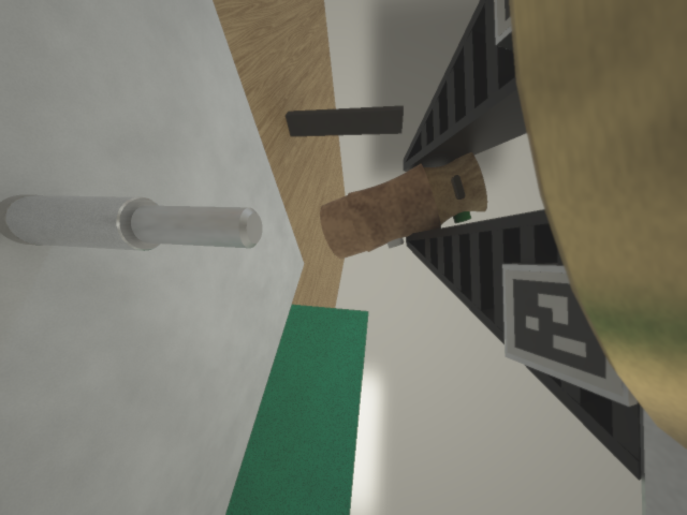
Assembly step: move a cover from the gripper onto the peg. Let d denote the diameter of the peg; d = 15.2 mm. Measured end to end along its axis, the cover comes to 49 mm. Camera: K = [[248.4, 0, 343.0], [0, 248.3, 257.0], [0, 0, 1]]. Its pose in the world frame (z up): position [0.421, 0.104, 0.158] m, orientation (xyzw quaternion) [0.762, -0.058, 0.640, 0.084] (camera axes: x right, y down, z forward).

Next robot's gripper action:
Tilt the cover's rear end 20° down in the image and 8° away from the camera, pivoting on its leading end. Move the cover 4.1 mm toward the camera. Then push it straight on.
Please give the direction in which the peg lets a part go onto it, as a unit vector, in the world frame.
[0.00, 0.00, -1.00]
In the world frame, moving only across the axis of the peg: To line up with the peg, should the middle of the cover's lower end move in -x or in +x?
-x
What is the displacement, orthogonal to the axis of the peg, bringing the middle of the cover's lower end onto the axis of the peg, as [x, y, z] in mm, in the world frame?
[-4.0, 0.8, 0.0]
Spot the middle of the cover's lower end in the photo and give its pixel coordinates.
(333, 232)
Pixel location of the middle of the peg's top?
(255, 228)
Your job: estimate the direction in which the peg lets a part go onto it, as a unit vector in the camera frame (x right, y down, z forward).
[-0.98, -0.05, 0.17]
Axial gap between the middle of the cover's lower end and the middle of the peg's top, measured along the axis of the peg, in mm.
29.2 mm
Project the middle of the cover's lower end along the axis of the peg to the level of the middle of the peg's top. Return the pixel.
(260, 229)
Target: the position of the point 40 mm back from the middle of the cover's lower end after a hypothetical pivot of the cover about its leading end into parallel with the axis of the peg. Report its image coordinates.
(446, 236)
